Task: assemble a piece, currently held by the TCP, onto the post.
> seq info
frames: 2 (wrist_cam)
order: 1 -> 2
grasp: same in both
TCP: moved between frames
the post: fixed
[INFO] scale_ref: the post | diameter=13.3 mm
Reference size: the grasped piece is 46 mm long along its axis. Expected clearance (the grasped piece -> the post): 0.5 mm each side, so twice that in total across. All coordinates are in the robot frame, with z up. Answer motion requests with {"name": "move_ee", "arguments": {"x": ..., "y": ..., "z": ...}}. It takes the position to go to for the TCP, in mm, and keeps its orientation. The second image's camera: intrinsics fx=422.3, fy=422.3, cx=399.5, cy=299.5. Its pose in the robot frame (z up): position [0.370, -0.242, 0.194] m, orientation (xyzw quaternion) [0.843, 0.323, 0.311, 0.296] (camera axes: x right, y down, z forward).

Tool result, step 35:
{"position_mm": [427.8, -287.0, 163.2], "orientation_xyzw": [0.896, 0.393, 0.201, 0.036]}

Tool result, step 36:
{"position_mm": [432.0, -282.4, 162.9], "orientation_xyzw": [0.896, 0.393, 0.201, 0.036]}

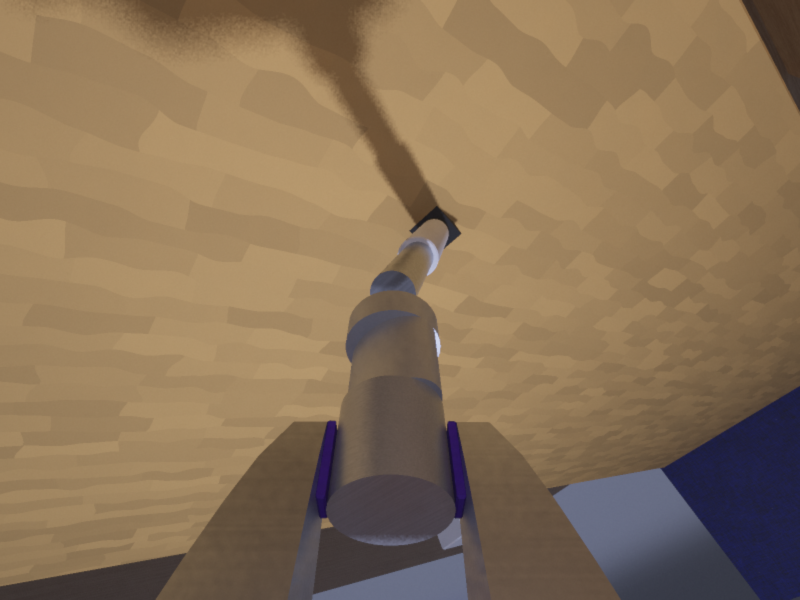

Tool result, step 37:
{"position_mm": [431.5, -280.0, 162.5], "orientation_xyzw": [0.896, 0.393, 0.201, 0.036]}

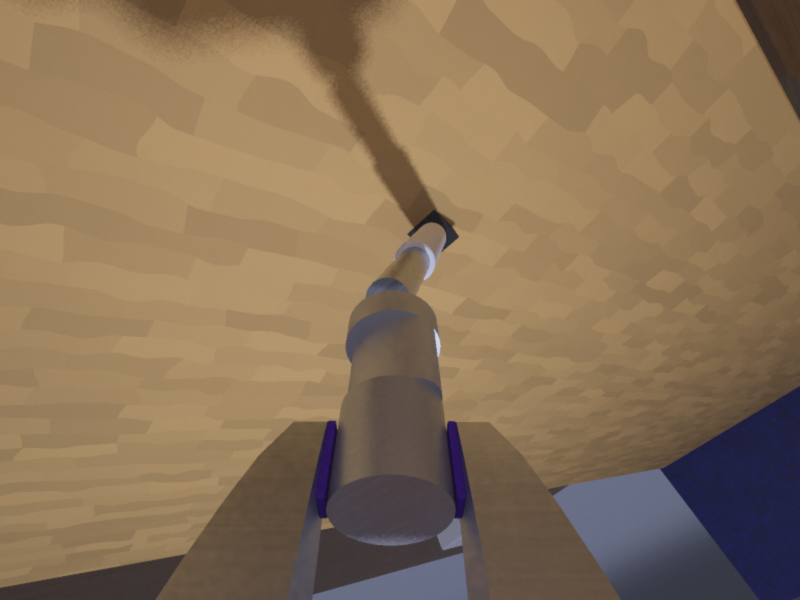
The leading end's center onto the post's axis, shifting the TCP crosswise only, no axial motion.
{"name": "move_ee", "arguments": {"x": 428.6, "y": -283.2, "z": 159.8}}
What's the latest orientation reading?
[0.896, 0.393, 0.201, 0.036]
